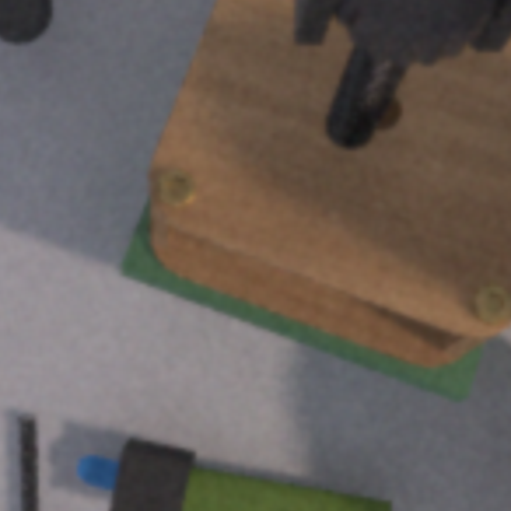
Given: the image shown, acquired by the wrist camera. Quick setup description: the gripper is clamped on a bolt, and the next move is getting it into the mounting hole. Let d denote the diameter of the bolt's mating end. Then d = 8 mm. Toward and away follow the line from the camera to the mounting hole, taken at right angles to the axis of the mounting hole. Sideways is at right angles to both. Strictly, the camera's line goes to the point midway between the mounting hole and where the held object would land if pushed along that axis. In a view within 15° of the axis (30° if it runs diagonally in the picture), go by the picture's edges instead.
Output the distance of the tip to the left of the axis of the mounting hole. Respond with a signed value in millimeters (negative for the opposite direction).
+2.3

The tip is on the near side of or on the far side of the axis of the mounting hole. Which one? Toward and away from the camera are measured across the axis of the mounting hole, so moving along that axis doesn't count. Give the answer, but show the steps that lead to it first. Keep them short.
Tip at [349, 127], mounting hole at [375, 106]
Gap along the axis ≈ 1.5 mm
Pushed straight in, it lands at [347, 130]
Its miss has a component of 33.7 px to the near side
Scale that way ≈ 5.91 px/mm
Offset = 33.7 / 5.91 = 5.7 mm
Answer: near side

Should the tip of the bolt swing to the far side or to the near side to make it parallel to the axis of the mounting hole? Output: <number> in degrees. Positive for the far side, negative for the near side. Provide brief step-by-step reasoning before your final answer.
If it were straight, the bolt would be seen about 22° from end-on
It's seen about 22° from end-on
Its back end leans 22 - 22 = 0°
Answer: 0

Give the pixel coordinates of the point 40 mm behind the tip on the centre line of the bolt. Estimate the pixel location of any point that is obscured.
[399, 13]

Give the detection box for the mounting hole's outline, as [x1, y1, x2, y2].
[348, 80, 402, 132]

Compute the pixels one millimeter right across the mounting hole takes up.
6.4

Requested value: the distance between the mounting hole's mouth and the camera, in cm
18.5 cm

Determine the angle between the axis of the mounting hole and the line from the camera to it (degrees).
23°

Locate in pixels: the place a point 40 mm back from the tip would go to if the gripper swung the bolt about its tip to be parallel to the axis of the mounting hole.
[399, 18]
